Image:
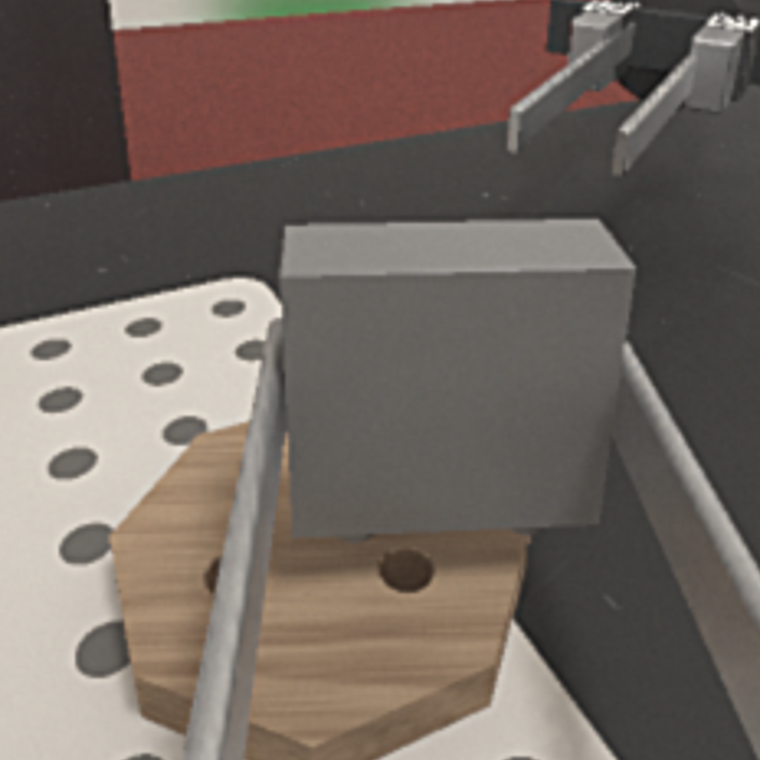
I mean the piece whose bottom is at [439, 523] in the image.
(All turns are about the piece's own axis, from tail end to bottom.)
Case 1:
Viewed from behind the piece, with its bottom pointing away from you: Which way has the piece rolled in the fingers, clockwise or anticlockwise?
anticlockwise

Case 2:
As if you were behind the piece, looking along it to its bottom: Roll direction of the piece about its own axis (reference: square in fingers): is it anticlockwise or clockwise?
anticlockwise
